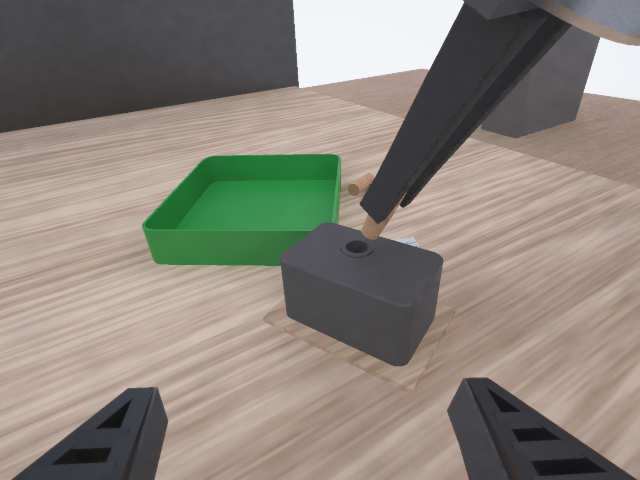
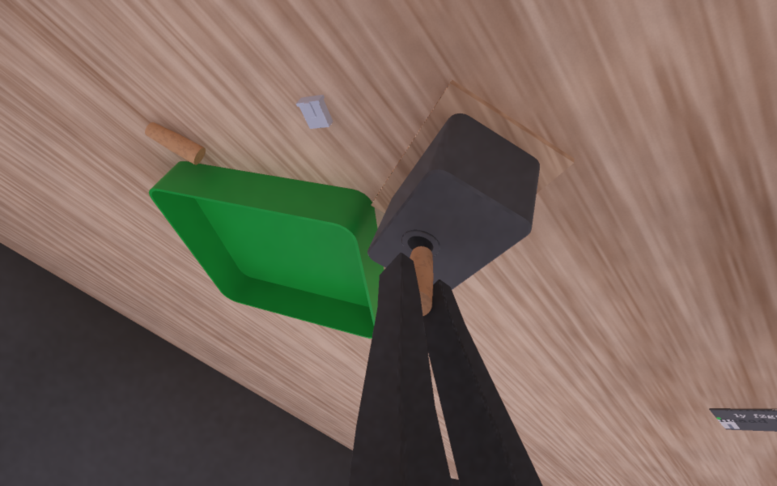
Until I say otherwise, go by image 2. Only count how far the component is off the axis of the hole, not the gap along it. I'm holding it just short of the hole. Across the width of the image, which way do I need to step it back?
To the left.
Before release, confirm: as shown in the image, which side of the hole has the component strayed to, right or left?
Right
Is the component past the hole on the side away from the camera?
No
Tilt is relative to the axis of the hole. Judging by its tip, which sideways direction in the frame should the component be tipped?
Right
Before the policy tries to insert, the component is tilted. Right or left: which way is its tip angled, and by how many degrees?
Left, 6 degrees
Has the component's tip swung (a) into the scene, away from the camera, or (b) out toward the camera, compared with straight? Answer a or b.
a
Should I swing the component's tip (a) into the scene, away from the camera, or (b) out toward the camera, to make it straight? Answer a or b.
b
